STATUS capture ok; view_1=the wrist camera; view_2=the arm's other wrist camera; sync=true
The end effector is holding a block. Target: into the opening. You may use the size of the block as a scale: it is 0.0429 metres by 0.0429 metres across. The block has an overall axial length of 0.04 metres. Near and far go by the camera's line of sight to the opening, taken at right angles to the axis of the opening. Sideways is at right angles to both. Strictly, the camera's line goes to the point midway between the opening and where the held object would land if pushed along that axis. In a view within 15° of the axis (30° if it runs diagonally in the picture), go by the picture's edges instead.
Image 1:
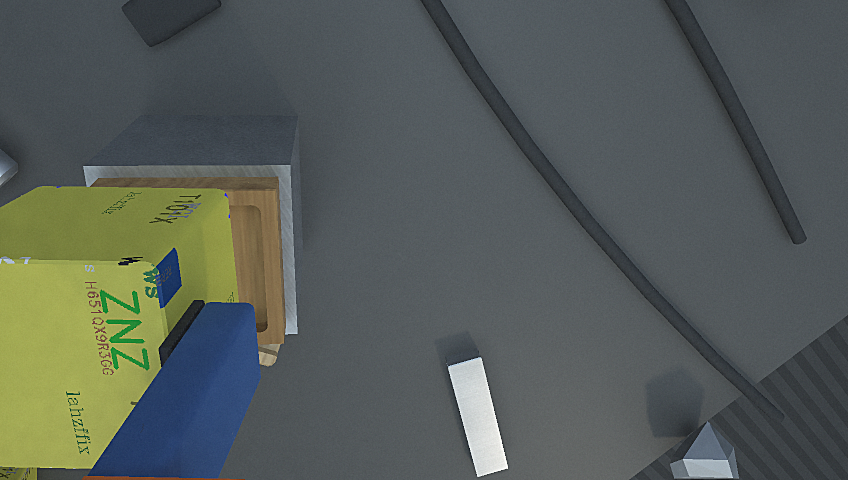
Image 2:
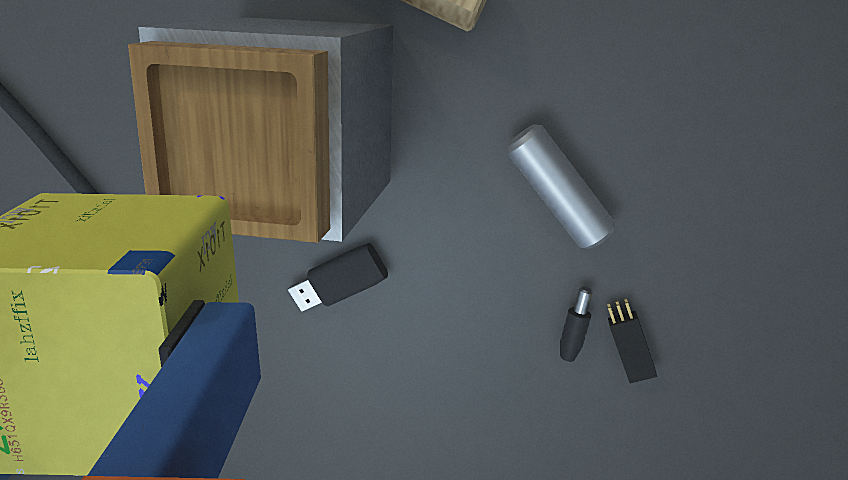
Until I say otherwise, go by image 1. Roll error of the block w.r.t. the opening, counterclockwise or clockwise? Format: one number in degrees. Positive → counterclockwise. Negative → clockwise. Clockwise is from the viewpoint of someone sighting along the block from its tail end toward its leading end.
1
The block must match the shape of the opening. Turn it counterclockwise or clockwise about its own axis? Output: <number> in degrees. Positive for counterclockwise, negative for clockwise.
-1
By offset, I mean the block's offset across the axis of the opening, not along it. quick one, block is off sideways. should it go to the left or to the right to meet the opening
to the right
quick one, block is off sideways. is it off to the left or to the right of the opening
to the left
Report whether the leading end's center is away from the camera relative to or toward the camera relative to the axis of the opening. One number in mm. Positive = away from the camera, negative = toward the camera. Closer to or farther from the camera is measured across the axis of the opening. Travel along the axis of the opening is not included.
-19.0
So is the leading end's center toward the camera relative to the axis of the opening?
Yes
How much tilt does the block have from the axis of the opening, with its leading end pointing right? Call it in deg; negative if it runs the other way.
8
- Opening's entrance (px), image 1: (191, 273)
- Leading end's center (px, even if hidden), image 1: (144, 275)
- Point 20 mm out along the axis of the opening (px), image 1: (178, 304)
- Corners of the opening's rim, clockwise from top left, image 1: (105, 207), (260, 205), (268, 332), (126, 337)
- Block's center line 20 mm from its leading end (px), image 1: (104, 317)
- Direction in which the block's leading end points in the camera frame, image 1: [0.02, -0.37, 0.93]
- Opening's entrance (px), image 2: (225, 146)
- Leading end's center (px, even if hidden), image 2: (145, 281)
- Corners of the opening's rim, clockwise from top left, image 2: (145, 63), (296, 72), (301, 226), (161, 212)
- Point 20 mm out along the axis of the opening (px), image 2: (190, 164)
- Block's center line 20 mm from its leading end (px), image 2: (106, 324)
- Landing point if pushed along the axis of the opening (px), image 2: (231, 218)
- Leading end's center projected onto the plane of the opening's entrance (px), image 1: (182, 206)
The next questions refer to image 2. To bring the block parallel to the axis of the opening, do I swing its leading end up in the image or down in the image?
Down
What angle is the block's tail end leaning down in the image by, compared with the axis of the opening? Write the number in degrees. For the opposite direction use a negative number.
6
